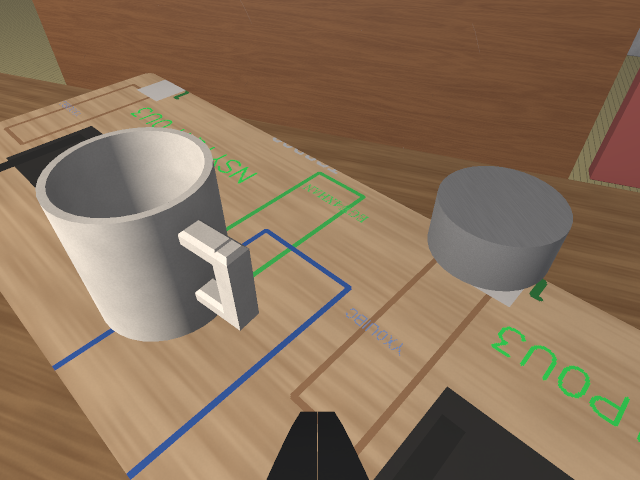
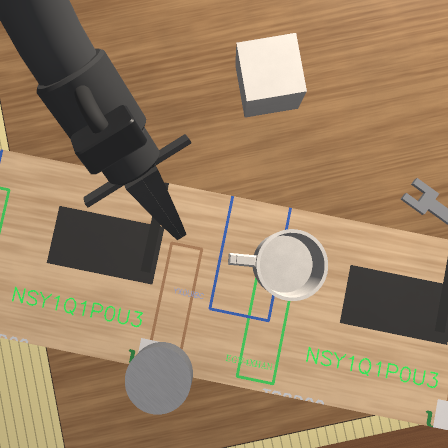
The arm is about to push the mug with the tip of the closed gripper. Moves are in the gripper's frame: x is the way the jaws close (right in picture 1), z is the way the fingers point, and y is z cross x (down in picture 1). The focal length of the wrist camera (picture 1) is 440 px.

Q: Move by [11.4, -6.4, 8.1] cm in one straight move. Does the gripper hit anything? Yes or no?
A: Yes
